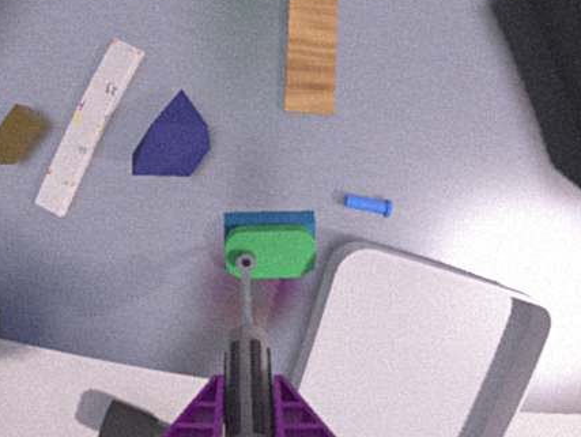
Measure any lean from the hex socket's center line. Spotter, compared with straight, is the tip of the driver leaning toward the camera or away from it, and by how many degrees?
Toward the camera, 21°
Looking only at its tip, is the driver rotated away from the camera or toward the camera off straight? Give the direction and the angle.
Toward the camera, 21°
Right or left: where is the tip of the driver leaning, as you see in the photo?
left
